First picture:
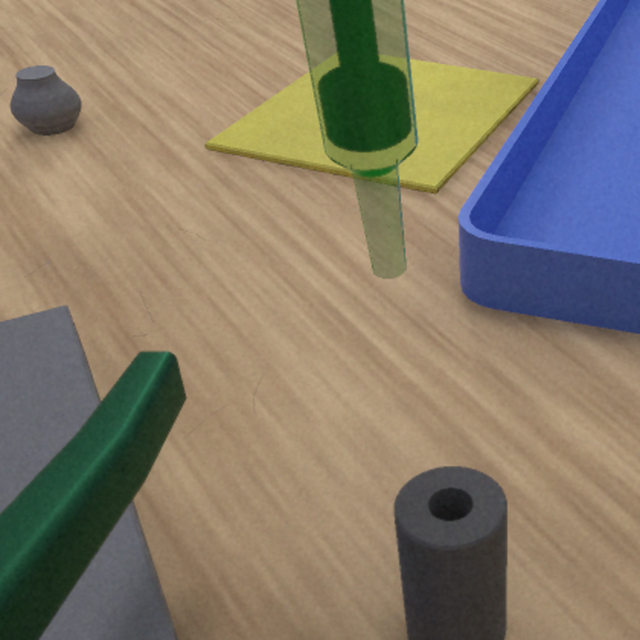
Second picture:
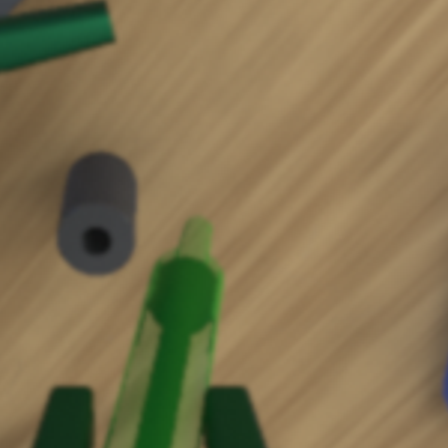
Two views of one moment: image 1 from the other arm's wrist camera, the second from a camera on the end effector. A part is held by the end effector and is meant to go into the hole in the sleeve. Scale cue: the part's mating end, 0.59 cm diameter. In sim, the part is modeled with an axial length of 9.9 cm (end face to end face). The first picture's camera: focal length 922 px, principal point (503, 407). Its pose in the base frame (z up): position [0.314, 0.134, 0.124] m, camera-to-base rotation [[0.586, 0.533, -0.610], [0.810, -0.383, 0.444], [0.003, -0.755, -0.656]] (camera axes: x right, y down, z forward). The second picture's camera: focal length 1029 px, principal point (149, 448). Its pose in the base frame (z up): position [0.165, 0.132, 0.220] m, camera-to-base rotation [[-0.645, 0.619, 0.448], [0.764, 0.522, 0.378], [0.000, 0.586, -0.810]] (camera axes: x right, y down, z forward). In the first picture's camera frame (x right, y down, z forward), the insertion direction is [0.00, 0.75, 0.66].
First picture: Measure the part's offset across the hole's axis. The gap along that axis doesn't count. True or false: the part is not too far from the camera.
False
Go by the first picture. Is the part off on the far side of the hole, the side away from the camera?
Yes
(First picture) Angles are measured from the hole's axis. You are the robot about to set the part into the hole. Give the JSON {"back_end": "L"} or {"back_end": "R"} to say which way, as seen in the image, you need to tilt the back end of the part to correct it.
{"back_end": "R"}
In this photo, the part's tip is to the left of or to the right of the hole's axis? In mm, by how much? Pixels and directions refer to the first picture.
left, 6.1 mm
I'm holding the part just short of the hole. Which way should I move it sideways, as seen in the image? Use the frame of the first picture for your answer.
Right.
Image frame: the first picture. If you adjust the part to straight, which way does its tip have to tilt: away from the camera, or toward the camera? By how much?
Toward the camera, 7 degrees
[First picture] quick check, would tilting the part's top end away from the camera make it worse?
no
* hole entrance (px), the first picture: (450, 504)
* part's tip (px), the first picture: (389, 268)
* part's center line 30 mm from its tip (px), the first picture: (360, 66)
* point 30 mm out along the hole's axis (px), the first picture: (441, 331)
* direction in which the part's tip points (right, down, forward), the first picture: [0.02, 0.67, 0.74]
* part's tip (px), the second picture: (198, 228)
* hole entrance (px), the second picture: (96, 241)
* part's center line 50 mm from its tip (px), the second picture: (165, 383)
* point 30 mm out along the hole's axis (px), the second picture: (88, 313)
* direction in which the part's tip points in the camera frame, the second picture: [0.12, -0.59, 0.80]
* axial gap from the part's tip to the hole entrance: 24.9 mm
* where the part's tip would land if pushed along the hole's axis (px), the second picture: (193, 175)
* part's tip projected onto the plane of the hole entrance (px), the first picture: (401, 402)
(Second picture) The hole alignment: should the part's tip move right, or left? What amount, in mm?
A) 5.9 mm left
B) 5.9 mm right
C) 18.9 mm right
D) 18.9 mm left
D
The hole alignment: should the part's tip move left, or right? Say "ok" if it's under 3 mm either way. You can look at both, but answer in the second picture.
left
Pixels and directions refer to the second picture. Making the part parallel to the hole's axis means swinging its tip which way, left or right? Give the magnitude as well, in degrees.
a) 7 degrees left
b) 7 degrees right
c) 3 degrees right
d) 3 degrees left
a
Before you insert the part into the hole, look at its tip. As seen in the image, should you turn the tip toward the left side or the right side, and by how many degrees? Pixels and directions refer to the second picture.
The left side, 7 degrees
